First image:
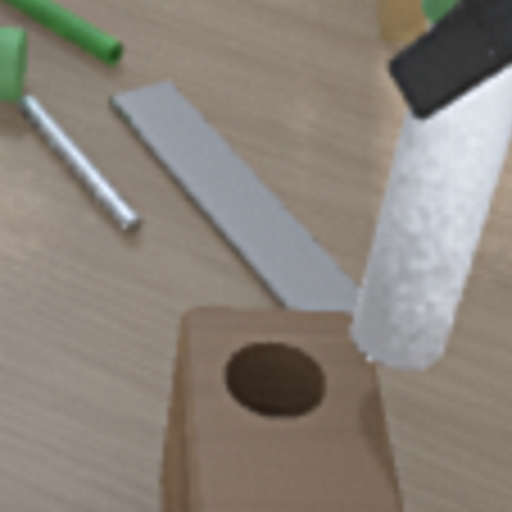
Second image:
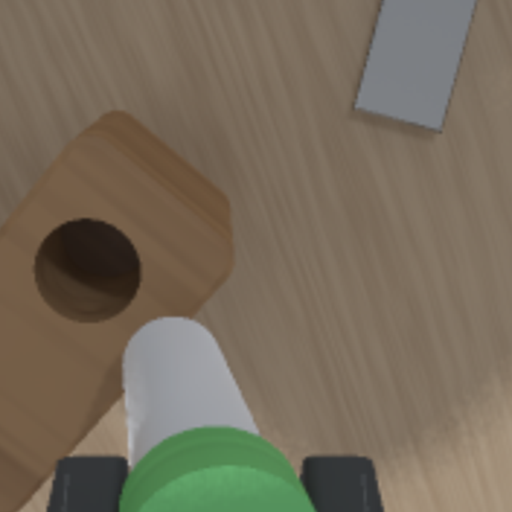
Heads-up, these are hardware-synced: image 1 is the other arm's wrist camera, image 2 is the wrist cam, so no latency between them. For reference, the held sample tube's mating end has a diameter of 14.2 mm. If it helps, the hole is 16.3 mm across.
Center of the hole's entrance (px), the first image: [275, 379]
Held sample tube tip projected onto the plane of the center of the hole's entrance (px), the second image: [174, 342]
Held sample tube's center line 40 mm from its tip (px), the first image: [464, 101]
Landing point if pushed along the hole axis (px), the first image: [383, 383]
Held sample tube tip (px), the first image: [395, 344]
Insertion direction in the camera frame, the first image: [-0.08, 0.65, 0.76]
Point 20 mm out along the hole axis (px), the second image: [67, 311]
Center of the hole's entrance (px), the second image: [87, 271]
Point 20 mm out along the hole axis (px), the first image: [296, 285]

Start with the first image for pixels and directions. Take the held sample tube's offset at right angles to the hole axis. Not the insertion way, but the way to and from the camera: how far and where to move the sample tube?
5 mm closer to the camera
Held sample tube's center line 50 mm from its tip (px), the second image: [210, 506]
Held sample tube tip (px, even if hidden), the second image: [171, 363]

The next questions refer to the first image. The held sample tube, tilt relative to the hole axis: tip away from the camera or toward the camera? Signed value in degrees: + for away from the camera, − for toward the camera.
-8

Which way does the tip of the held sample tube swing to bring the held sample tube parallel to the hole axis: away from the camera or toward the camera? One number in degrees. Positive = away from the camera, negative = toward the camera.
8

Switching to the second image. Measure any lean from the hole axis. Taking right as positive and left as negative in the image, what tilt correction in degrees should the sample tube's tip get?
5°

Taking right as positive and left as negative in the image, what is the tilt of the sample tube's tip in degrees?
-5°
